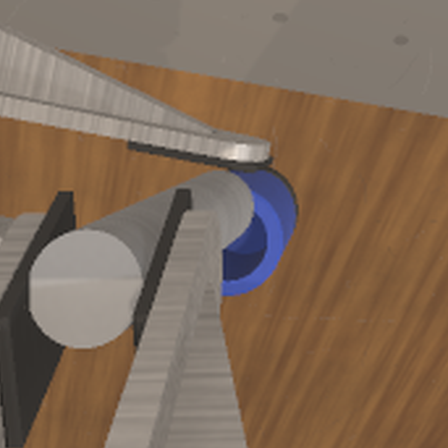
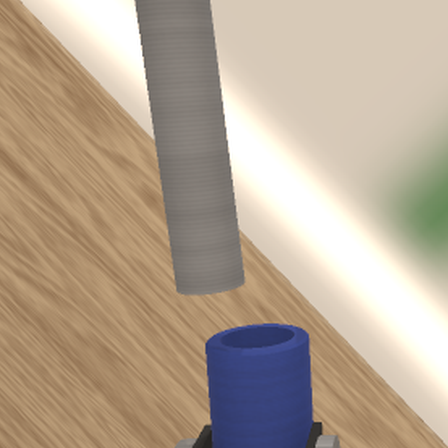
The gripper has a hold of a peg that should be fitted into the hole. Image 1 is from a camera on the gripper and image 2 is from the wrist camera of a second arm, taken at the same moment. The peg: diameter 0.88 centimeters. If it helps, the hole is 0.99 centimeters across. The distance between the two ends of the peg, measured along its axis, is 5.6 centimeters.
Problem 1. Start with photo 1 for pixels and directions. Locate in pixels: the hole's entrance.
[228, 241]
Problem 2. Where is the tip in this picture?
[217, 207]
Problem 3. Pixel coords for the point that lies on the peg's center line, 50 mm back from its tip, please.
[106, 275]
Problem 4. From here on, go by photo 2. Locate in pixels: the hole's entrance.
[257, 336]
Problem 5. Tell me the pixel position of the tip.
[211, 285]
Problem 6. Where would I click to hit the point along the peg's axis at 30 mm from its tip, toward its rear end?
[180, 53]
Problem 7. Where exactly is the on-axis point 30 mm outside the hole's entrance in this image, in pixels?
[244, 113]
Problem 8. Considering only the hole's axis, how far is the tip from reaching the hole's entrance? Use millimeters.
7.6 mm
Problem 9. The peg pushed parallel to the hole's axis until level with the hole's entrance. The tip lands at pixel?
[215, 340]
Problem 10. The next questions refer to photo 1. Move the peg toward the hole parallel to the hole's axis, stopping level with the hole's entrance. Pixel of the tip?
[226, 197]
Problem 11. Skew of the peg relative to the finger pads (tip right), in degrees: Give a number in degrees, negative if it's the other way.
2
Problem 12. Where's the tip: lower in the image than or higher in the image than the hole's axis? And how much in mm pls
higher, 5.5 mm
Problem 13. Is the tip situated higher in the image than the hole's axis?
yes
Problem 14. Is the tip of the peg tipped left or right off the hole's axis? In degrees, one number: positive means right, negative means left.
2
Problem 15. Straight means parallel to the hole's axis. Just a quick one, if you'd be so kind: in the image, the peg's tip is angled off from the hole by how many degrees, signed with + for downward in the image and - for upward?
+3°
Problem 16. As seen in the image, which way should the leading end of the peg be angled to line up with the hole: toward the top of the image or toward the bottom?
top
